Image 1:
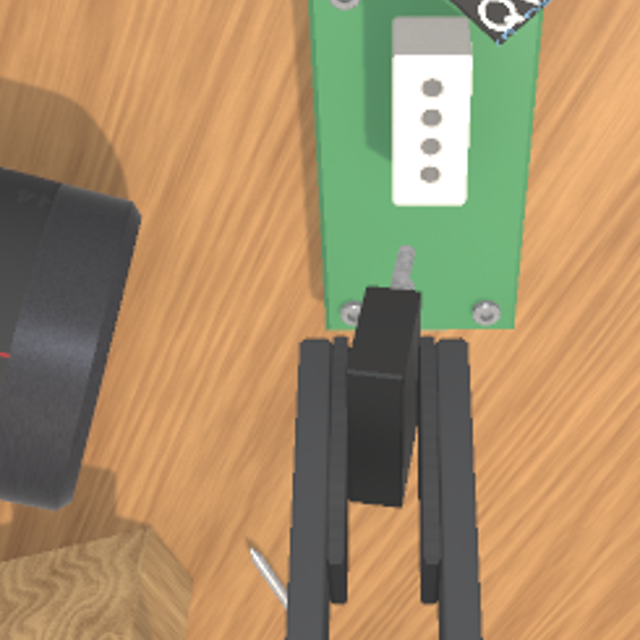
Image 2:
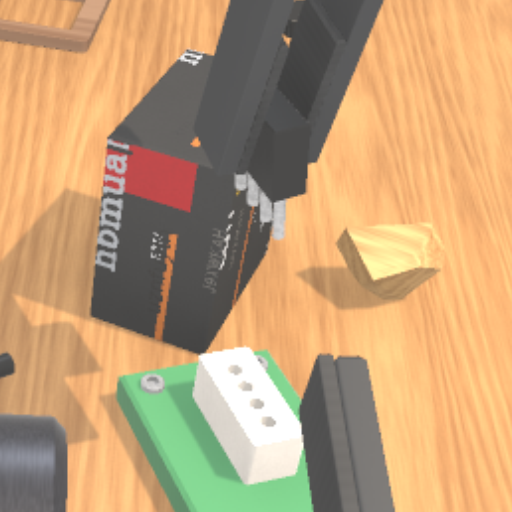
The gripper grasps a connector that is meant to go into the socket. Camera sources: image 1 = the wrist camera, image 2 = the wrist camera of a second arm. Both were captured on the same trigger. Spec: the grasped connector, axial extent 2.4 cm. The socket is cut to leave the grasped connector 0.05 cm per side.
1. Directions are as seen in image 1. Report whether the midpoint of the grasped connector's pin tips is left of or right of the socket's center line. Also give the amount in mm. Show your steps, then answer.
Leading end at (406, 300), socket at (431, 133)
Gap along the axis ≈ 41.6 mm
Pushed straight in, it lands at (402, 112)
Its miss has a component of 28.0 px left
Scale that way ≈ 6.77 px/mm
Offset = 28.0 / 6.77 = 4.1 mm
So: 4.1 mm left
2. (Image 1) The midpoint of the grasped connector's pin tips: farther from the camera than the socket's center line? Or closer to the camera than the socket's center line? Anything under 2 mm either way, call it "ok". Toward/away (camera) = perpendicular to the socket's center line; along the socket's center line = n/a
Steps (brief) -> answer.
Image 1: leading end at (406, 300), socket at (431, 133)
Image 2: leading end at (259, 210), socket at (251, 393)
Let g be the gap along the axis, d the offset away from image 1's camera, and s the offset to the right in image 1
s ≈ -4.1 mm
In image 1 it looks 19.8 mm out along the axis: 0.55 g + 0.83 d + 0.02 s = 19.8
In image 2 it looks 31.5 mm out along the axis: 0.75 g - 0.54 d + 0.39 s = 31.5
Solving: g = 41.6 mm, d = -3.6 mm
So: closer
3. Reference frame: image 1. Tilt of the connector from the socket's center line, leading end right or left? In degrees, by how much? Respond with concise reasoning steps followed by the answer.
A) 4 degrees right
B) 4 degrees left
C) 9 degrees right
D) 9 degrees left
Leading end at (406, 300)
20 mm back along its center line: (380, 420)
If it were straight, that would be at (408, 421)
The difference has a component of 28.6 px left
At about 9.14 px/mm, that's 28.6 / 9.14 = 3.1 mm
Its tail end leans asin(3.1 / 20) = 9° that way, so its leading end points right
So: C
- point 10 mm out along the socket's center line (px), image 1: (433, 172)
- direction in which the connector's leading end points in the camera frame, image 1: [0.16, -0.68, 0.72]
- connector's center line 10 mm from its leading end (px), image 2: (260, 163)
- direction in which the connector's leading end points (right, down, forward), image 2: [0.10, 0.71, 0.69]
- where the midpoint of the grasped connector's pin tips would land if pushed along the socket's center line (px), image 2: (223, 385)
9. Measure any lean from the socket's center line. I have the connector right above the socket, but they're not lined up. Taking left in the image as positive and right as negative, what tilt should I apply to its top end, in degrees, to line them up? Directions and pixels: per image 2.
-7°
